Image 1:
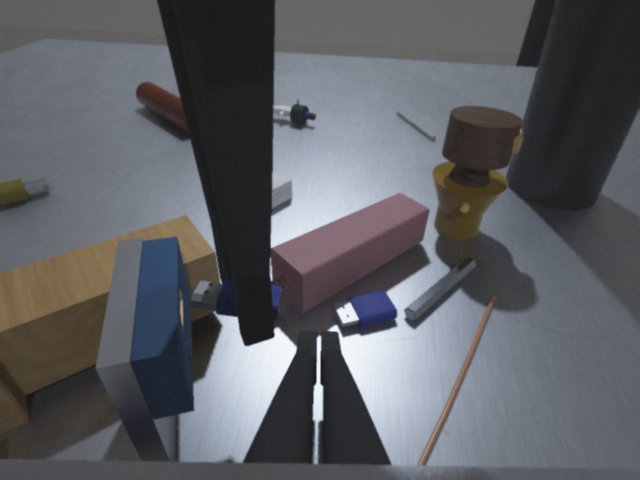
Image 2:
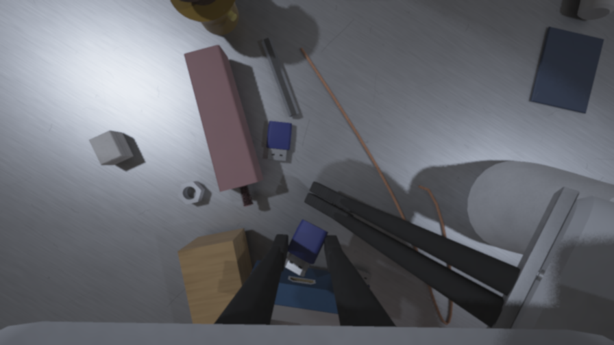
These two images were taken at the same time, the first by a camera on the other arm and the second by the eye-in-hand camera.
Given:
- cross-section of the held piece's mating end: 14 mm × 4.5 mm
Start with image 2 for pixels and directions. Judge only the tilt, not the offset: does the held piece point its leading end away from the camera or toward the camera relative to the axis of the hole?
toward
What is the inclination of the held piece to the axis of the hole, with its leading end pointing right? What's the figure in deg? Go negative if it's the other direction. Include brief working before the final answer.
Leading end at x=293, y=271
20 mm back along its center line: x=308, y=240
If it were straight, that would be at x=298, y=238
The difference has a component of 9.6 px right
At about 1.66 px/mm, that's 9.6 / 1.66 = 5.8 mm
Its back end leans asin(5.8 / 20) = 17° that way, so its leading end points left
So: -17
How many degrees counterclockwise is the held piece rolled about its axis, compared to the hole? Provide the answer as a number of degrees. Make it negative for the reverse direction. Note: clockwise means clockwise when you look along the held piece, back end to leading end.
-17
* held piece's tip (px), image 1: x=195, y=292
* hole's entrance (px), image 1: x=181, y=307
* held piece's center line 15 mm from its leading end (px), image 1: x=238, y=297
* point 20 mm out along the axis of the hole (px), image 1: x=240, y=297
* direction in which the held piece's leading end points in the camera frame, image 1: [-0.99, -0.14, -0.06]
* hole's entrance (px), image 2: x=301, y=280
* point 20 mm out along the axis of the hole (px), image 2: x=307, y=248
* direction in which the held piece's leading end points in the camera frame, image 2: [-0.44, 0.89, -0.10]
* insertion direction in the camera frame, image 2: [-0.16, 0.99, 0.03]
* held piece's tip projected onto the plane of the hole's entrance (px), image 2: x=292, y=279
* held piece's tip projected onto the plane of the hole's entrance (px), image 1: x=181, y=294
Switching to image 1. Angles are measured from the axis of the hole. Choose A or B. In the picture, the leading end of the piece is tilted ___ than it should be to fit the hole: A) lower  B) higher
B
